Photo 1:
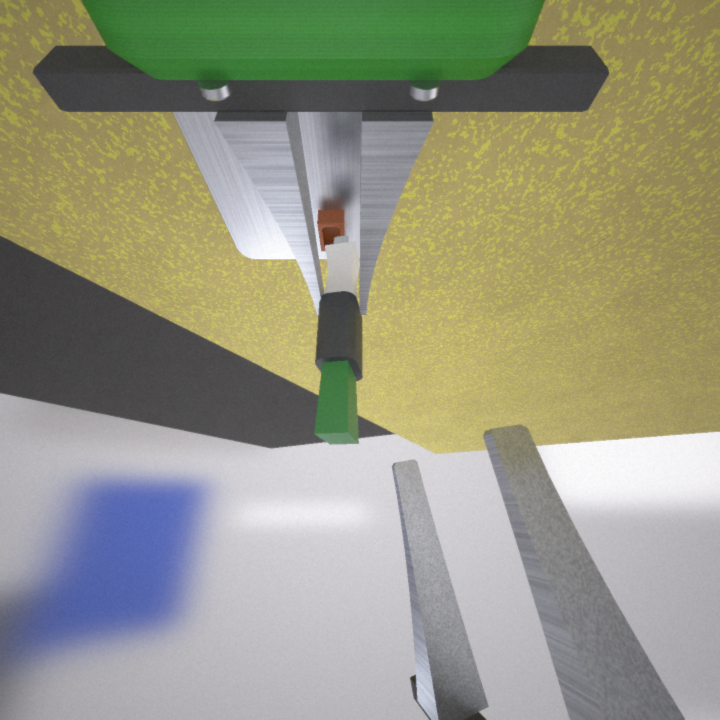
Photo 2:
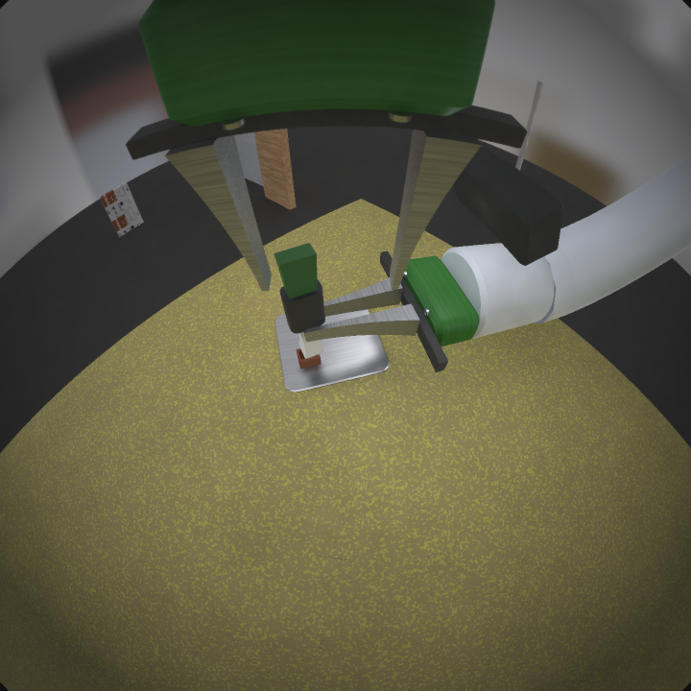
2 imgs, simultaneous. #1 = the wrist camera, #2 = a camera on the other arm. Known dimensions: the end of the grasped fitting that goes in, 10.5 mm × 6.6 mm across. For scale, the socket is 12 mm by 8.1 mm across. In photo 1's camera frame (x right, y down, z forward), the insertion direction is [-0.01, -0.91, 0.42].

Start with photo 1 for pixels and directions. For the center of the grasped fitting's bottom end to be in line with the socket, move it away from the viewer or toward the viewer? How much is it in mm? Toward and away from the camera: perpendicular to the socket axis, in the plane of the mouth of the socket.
3.3 mm away

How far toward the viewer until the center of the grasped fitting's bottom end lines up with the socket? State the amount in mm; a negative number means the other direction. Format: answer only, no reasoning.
-3.3

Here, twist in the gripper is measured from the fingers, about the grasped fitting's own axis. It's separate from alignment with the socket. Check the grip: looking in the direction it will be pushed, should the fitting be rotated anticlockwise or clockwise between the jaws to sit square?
It should be rotated clockwise between the jaws.

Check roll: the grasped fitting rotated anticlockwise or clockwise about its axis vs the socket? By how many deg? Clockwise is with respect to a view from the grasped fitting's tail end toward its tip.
10° anticlockwise

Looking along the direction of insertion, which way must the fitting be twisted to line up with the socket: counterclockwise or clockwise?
clockwise

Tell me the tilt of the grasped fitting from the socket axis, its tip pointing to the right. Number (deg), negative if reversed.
0

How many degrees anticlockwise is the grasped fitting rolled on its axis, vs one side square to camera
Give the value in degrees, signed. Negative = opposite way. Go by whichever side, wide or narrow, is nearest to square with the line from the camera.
14
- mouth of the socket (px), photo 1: (331, 238)
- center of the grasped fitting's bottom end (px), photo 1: (343, 245)
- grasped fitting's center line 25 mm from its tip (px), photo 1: (342, 291)
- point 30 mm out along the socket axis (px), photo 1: (329, 290)
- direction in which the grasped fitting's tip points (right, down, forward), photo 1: [0.00, -0.91, 0.42]
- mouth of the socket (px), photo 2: (308, 353)
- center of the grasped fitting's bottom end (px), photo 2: (312, 352)
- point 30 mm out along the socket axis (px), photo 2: (302, 327)
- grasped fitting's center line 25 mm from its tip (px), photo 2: (308, 330)
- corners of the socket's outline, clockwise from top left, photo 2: (298, 350), (315, 346), (317, 356), (300, 359)
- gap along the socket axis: 7.6 mm
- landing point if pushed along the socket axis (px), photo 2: (313, 358)
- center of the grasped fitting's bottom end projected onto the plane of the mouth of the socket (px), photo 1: (343, 233)

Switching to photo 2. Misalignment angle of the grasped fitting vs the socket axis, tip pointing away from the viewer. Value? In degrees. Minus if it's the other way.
0
